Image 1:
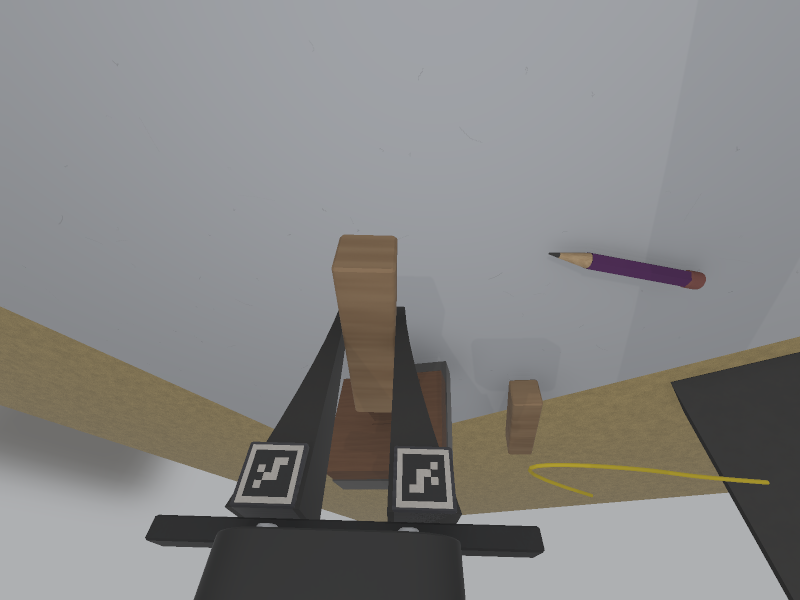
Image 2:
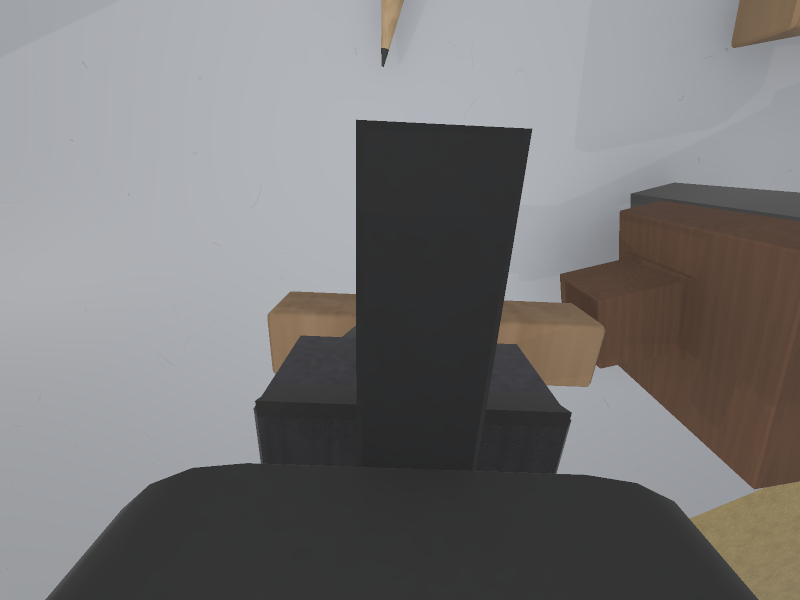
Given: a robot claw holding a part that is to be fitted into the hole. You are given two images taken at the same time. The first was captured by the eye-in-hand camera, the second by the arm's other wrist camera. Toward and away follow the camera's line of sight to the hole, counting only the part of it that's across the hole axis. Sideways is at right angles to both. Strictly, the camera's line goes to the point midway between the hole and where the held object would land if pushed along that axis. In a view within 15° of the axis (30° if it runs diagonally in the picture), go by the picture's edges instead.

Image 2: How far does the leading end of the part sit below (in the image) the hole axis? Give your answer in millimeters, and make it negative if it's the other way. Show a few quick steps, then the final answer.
Tip at (581, 343), hole at (578, 318)
Gap along the axis ≈ 6.1 mm
Pushed straight in, it lands at (598, 339)
Its miss has a component of 24.7 px toward the bottom of the picture
Scale that way ≈ 2.75 px/mm
Offset = 24.7 / 2.75 = 9.0 mm
=> 9.0
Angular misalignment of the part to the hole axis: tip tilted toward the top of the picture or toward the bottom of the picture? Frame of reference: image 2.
down
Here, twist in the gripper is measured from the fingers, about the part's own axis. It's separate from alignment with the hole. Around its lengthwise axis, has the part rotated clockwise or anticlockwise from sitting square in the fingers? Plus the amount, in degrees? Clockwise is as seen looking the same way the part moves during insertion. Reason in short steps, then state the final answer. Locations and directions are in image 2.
Across its tip, its midline runs from (574, 368) to (588, 316)
Square in the fingers, that would run from (574, 368) to (588, 316)
So it's rolled about 0°
=> 0°
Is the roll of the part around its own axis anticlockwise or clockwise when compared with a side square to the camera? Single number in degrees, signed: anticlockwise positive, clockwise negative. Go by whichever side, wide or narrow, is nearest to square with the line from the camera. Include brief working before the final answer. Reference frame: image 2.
Across its tip, its midline runs from (574, 368) to (588, 316)
Square to the camera, that would run from (581, 372) to (580, 313)
So it's rolled about 26° clockwise
=> -26
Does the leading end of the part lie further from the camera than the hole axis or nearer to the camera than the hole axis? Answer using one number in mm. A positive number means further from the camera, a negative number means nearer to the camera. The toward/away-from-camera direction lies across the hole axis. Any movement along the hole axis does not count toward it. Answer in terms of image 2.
-10.7
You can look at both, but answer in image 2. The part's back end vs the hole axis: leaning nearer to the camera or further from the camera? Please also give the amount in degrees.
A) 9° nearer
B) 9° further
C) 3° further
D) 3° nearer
A
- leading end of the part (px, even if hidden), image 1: (376, 395)
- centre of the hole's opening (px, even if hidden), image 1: (384, 379)
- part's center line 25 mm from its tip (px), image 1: (374, 371)
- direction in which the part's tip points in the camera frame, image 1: [-0.01, 0.71, 0.70]
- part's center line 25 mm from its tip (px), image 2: (511, 340)
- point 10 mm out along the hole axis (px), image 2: (552, 324)
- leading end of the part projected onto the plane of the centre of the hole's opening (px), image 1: (379, 399)
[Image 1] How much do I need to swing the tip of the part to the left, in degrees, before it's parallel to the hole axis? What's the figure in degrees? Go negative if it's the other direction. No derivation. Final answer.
-14
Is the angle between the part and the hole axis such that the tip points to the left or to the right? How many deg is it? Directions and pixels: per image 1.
left, 14°
